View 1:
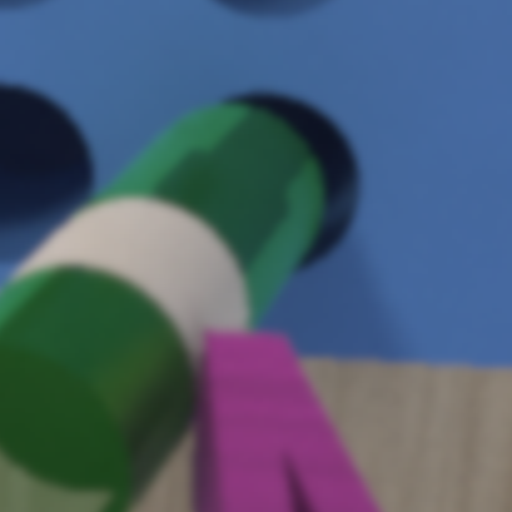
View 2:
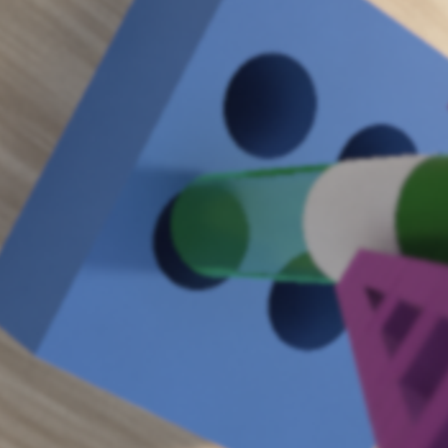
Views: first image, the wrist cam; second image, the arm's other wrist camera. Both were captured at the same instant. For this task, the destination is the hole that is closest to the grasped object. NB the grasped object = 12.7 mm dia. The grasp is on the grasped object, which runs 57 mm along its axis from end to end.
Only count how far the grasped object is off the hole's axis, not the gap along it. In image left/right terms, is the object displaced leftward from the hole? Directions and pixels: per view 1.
Yes
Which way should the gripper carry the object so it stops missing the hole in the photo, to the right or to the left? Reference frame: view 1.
It should carry it to the right.
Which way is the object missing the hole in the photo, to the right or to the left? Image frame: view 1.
It's missing it to the left.
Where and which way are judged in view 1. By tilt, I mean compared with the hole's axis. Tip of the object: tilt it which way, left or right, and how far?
11° to the left
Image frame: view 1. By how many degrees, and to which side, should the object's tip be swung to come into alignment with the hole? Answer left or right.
11 degrees, left
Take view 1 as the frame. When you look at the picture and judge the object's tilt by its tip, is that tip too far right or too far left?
The tip is too far right.
